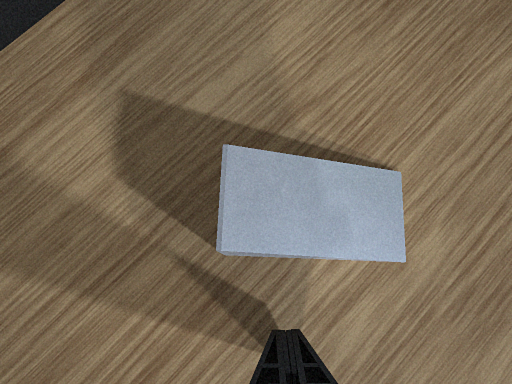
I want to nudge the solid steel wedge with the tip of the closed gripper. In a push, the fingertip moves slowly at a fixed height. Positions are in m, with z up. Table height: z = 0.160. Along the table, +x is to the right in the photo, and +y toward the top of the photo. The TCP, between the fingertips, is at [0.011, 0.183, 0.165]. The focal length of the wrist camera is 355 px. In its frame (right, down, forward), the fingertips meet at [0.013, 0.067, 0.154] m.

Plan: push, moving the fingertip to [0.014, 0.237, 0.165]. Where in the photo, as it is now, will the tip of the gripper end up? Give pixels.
[290, 220]

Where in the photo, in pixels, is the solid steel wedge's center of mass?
[291, 208]

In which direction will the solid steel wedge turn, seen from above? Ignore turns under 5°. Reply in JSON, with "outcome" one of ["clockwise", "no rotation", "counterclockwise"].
{"outcome": "no rotation"}
